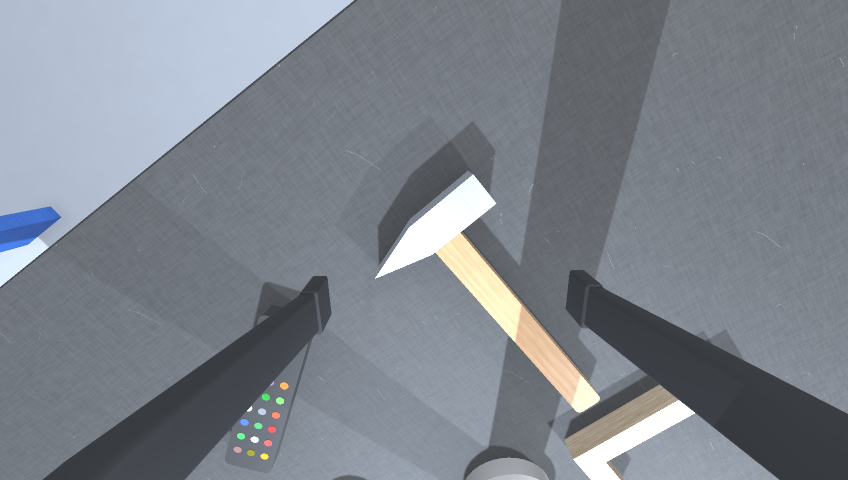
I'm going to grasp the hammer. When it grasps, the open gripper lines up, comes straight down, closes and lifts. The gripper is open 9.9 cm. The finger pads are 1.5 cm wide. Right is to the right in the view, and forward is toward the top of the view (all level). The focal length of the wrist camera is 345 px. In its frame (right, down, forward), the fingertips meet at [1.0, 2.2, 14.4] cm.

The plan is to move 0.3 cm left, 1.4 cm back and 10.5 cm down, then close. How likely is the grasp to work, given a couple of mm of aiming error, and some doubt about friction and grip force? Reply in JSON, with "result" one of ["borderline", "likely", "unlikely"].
{"result": "likely"}
